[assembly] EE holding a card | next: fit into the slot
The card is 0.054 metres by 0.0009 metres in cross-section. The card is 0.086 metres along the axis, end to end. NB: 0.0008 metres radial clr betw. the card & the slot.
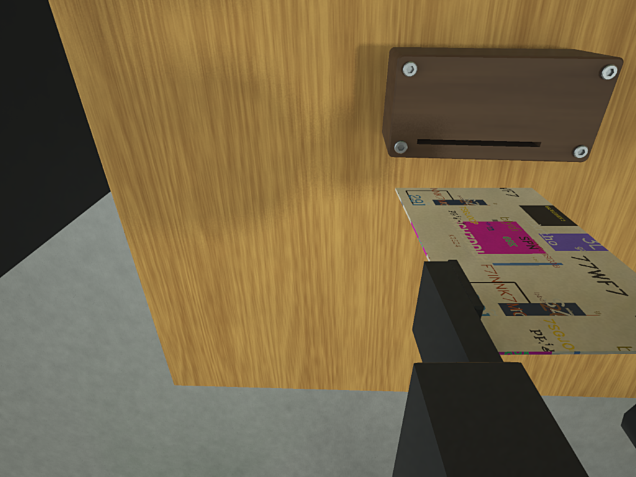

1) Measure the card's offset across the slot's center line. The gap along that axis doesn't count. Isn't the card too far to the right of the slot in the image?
No
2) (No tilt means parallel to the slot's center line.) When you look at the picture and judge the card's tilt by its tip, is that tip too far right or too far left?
The tip is too far left.
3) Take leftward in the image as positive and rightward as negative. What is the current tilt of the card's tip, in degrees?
5°
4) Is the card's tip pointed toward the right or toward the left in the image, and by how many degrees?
Toward the left, 5°
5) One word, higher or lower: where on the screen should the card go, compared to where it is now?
higher
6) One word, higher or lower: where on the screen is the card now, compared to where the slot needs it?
lower
